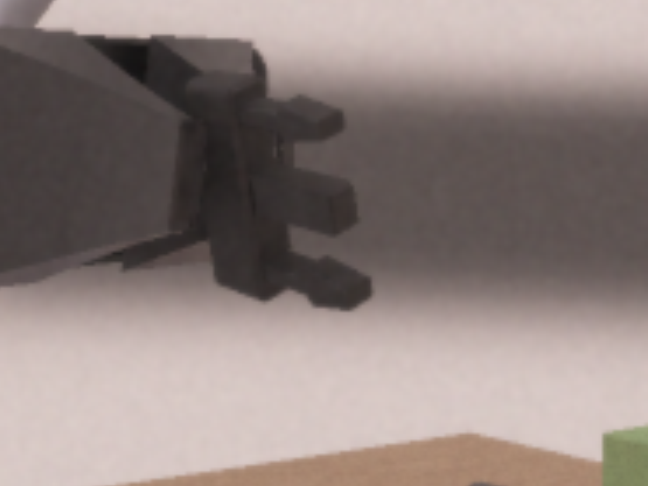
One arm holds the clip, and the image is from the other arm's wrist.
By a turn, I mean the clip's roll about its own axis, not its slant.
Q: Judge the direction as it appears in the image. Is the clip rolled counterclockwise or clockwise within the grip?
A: counterclockwise
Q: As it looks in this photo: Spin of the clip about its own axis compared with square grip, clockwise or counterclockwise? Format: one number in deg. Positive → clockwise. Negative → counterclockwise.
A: -20
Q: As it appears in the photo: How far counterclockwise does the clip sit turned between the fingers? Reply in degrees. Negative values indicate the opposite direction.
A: 20
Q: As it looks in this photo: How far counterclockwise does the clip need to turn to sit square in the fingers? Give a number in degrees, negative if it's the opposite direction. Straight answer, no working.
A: -20
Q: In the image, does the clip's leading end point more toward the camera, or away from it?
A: toward
